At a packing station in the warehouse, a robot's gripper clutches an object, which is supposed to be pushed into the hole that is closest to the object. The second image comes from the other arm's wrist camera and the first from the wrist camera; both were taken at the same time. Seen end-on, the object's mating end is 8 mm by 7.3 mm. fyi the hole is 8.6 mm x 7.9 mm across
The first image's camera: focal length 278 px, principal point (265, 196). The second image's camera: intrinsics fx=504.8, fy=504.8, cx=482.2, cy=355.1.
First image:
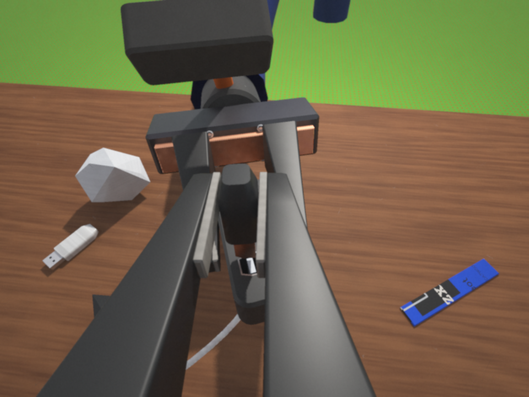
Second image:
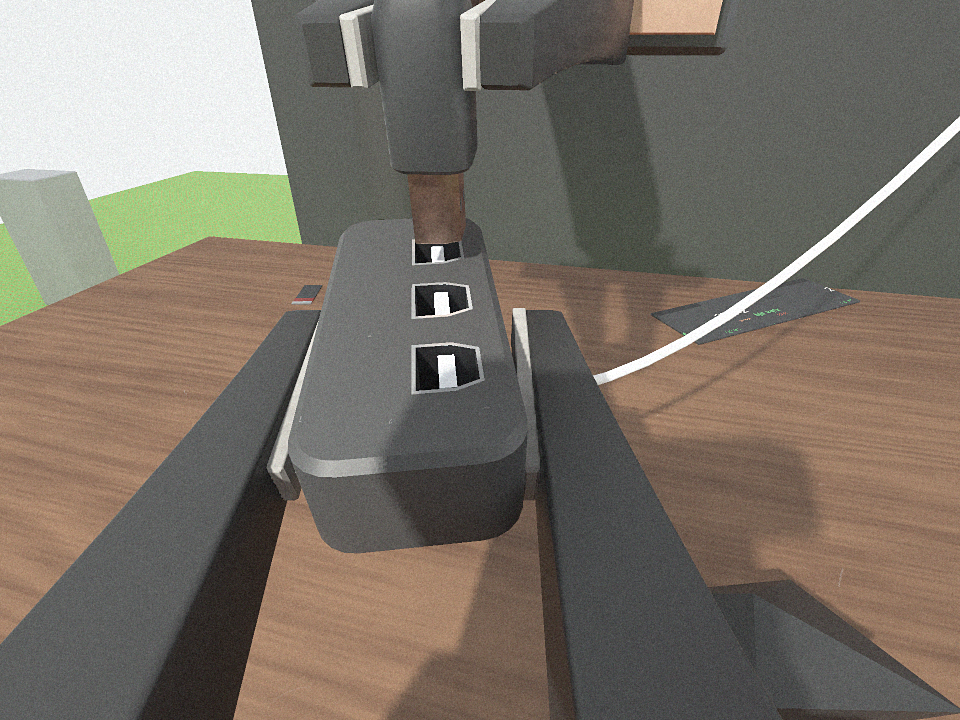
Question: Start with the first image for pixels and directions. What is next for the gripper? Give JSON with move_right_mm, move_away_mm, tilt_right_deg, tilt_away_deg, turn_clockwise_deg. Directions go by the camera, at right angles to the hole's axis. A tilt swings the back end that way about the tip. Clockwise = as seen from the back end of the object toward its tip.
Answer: {"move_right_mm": 1.3, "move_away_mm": -3.4, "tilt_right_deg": -1, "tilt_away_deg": -1, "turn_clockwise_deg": -11}
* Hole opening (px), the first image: (251, 264)
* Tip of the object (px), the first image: (245, 249)
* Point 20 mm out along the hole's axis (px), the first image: (246, 230)
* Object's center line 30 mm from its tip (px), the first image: (238, 189)
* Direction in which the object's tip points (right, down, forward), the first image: [0.02, 0.72, 0.70]
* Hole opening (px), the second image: (437, 250)
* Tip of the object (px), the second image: (441, 233)
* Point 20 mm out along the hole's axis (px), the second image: (428, 130)
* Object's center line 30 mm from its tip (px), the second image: (424, 15)
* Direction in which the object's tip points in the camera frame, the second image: [0.02, 0.77, 0.64]
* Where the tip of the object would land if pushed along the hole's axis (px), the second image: (443, 259)
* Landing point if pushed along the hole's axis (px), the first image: (246, 256)
